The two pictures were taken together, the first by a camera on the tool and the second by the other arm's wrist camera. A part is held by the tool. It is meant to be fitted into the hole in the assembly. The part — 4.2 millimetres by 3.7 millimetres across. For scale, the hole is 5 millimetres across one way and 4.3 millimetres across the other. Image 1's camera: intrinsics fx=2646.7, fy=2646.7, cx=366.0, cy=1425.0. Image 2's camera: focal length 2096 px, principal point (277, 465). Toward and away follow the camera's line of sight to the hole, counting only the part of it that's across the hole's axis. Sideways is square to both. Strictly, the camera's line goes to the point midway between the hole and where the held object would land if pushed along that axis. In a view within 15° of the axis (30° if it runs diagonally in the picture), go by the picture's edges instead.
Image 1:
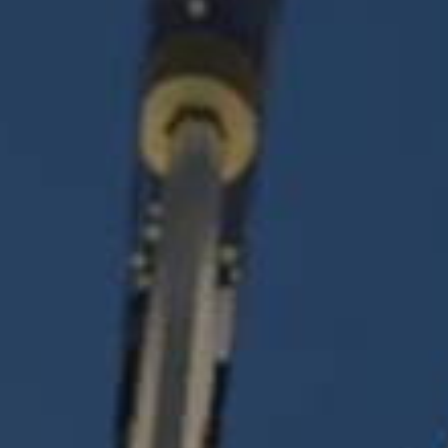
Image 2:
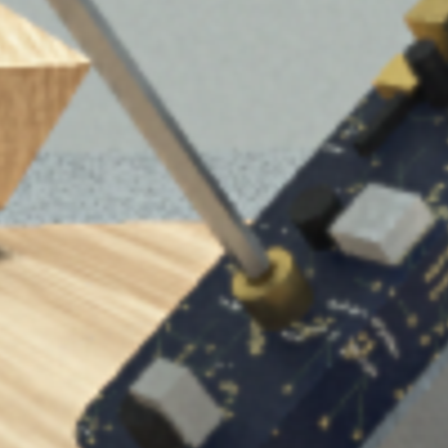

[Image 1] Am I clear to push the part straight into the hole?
Yes. It's lined up and straight, so guide it straight in.
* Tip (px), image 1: (197, 144)
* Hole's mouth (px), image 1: (195, 132)
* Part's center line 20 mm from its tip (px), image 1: (180, 312)
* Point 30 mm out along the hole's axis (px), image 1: (168, 391)
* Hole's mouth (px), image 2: (261, 273)
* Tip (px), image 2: (257, 268)
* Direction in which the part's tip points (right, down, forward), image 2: [0.48, 0.63, 0.61]
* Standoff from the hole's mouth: 1.1 mm
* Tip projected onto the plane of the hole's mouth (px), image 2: (262, 275)
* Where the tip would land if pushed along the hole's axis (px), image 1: (198, 135)
